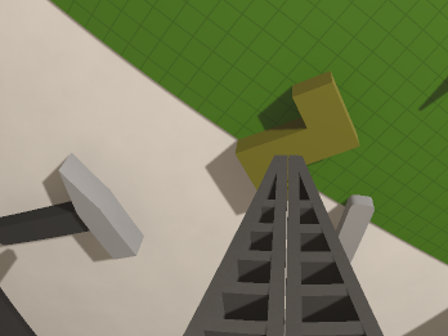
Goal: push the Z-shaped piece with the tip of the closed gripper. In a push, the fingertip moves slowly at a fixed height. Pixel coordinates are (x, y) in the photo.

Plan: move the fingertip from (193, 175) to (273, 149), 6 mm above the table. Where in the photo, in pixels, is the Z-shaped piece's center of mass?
(297, 143)

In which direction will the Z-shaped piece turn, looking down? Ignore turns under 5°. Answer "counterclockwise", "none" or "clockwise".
none
